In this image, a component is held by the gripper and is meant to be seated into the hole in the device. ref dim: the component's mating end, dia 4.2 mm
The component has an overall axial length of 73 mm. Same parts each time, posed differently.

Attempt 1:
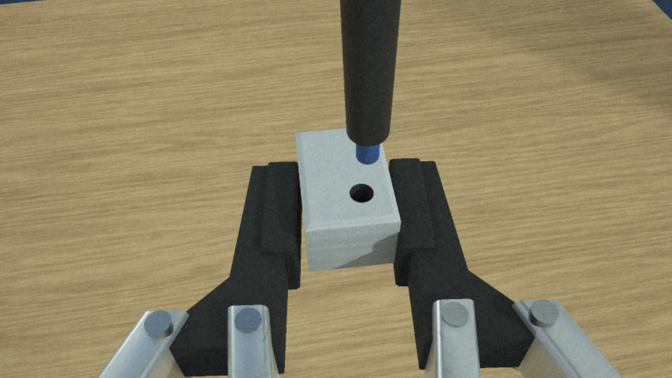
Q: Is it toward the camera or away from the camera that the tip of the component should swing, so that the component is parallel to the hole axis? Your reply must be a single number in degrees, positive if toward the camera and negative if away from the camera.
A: 7
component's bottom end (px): (367, 155)

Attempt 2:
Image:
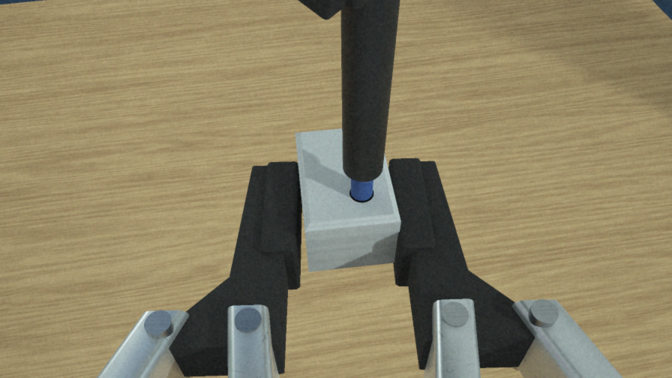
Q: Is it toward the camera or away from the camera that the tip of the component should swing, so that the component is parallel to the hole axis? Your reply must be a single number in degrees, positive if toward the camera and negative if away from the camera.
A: 0
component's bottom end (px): (361, 192)

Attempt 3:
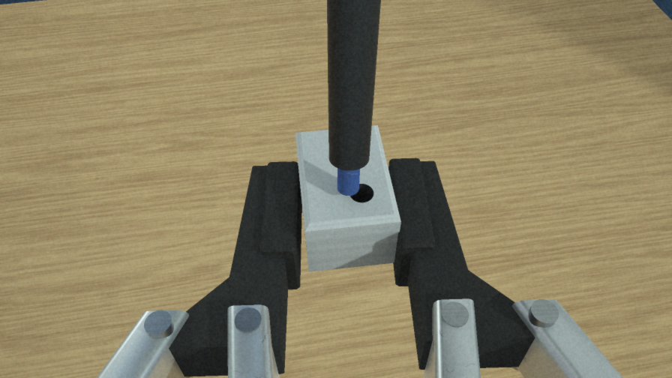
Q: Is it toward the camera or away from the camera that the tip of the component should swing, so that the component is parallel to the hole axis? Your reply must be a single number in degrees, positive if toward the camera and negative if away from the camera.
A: -9
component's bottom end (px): (348, 188)

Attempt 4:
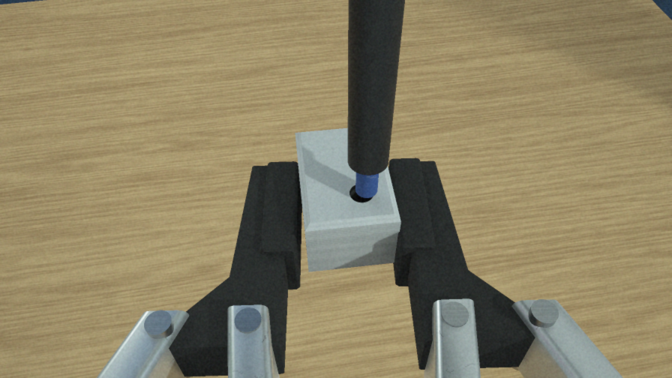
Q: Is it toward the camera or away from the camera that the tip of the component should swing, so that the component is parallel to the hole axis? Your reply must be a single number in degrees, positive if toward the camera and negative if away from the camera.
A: -5
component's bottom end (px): (366, 190)
